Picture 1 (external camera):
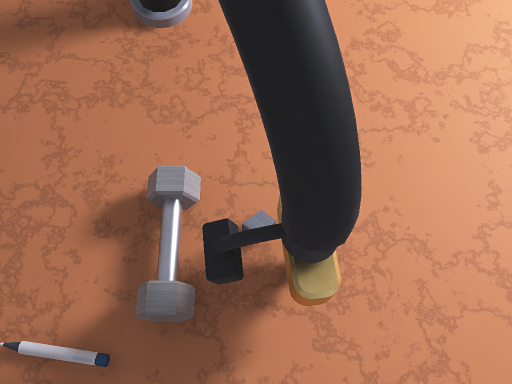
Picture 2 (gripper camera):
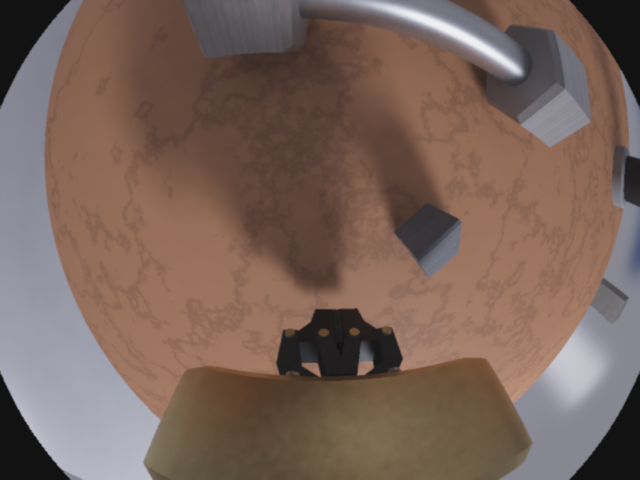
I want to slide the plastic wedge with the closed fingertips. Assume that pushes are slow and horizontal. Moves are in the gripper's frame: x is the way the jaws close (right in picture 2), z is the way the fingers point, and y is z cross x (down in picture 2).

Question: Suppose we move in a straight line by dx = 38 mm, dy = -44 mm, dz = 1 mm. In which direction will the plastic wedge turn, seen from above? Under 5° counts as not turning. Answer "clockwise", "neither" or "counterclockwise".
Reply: clockwise

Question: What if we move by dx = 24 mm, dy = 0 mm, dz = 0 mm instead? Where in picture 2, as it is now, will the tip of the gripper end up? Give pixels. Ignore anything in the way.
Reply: (378, 318)

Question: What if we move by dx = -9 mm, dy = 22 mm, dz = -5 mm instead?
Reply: (319, 351)
